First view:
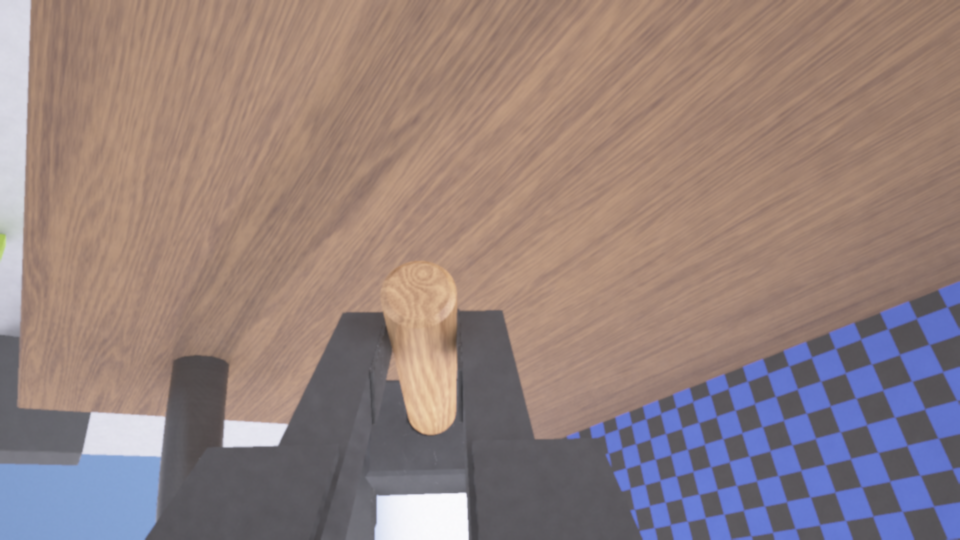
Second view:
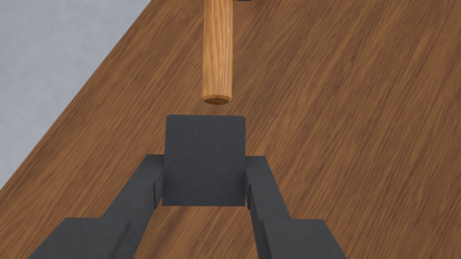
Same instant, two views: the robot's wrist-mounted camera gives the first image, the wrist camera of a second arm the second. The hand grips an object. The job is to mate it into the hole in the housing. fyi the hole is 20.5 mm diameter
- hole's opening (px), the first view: [429, 410]
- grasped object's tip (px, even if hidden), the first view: [432, 411]
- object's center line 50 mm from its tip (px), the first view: [427, 369]
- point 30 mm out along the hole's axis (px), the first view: [426, 388]
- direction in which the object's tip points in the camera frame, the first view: [-0.04, 0.49, 0.87]
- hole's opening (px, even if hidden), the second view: [214, 123]
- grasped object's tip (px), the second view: [216, 101]
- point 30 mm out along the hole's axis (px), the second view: [214, 80]
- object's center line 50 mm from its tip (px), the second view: [218, 30]
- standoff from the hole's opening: 14 mm
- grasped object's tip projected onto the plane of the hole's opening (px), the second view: [216, 122]
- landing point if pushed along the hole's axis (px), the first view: [433, 420]

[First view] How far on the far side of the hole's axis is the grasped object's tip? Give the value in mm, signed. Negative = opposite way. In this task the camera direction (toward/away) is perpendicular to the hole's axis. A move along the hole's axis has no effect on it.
-5

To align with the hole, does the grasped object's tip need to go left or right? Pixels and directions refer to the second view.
left

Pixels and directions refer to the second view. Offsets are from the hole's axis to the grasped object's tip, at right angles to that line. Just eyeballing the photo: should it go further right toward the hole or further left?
It should go further left.

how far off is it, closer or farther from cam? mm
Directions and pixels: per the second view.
closer, 5 mm

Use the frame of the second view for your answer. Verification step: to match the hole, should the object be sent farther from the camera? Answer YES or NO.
YES
